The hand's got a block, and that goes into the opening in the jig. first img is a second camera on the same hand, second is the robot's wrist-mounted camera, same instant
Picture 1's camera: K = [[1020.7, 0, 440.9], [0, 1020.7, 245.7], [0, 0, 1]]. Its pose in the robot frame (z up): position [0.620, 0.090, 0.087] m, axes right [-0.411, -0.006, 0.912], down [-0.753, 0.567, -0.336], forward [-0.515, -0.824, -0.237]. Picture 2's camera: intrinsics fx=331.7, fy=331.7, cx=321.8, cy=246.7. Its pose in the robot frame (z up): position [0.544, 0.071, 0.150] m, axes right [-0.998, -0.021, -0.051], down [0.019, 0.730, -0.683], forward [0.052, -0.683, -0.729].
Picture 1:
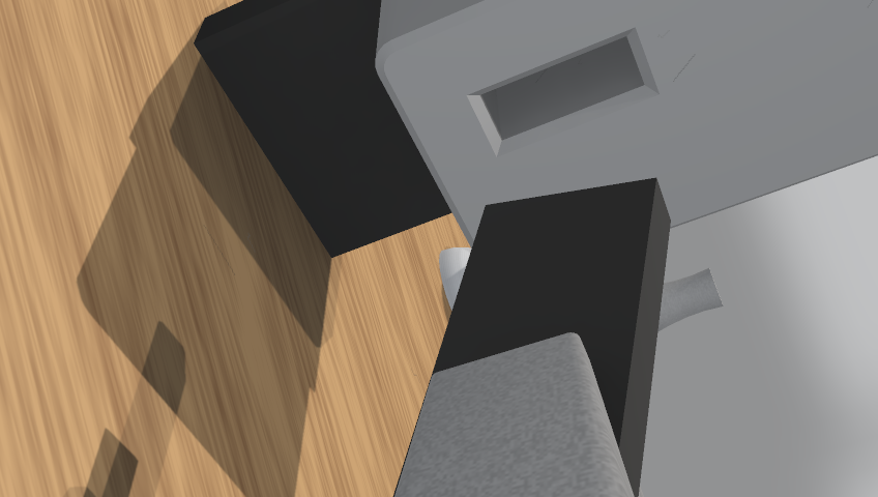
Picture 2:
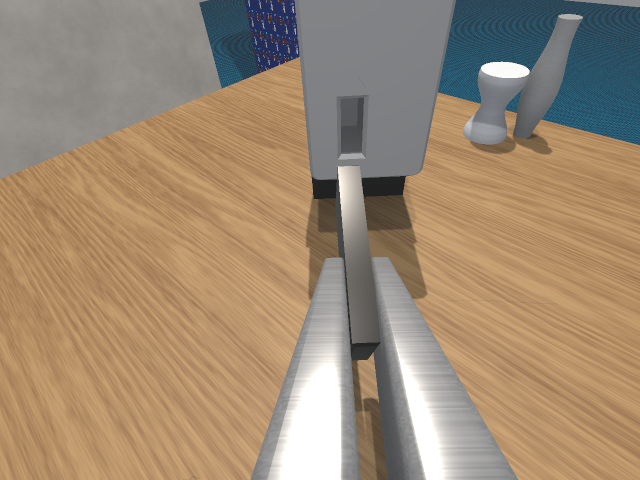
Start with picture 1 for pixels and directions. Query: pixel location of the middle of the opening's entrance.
[563, 94]

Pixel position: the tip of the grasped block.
[577, 208]

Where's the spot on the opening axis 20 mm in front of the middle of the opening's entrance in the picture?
[575, 152]

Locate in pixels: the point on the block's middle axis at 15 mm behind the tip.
[561, 281]

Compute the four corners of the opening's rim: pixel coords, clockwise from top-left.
[480, 100], [628, 40], [646, 89], [502, 145]

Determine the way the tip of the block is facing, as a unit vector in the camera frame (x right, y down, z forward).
[0.23, -0.67, 0.70]

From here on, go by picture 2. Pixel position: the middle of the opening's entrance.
[352, 129]

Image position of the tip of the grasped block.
[346, 186]

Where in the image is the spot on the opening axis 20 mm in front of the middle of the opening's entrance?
[355, 152]

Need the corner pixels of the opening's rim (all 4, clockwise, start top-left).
[340, 100], [364, 99], [362, 155], [341, 156]

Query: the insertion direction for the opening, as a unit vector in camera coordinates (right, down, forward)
[-0.01, -0.73, 0.68]

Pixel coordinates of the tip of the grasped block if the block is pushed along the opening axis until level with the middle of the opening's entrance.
[340, 131]

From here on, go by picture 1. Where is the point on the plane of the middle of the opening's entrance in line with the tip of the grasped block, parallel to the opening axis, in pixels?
[549, 72]

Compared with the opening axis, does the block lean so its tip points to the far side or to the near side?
Near side

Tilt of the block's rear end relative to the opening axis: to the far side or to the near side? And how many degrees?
4 degrees to the far side

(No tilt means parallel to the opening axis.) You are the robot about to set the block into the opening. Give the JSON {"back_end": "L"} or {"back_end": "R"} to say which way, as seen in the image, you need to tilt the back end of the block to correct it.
{"back_end": "R"}

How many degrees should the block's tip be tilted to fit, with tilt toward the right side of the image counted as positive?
-15°

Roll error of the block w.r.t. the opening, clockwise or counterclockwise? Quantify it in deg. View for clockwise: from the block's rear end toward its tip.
2 degrees clockwise

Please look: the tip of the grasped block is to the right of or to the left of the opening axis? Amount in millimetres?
1.6 mm left

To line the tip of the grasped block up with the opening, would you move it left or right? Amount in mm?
1.6 mm right

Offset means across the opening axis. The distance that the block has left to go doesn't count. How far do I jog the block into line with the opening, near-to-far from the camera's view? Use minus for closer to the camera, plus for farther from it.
+5.1 mm

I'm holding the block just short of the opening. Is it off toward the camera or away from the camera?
It's off toward the camera.

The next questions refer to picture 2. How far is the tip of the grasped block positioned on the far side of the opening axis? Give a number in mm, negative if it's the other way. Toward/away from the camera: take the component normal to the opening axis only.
0.1

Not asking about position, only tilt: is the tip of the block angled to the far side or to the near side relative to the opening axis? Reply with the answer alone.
Near side

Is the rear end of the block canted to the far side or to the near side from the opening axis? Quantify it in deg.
16 degrees to the far side

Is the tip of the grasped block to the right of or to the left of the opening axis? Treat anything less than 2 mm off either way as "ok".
Left

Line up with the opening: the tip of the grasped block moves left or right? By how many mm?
5.4 mm right
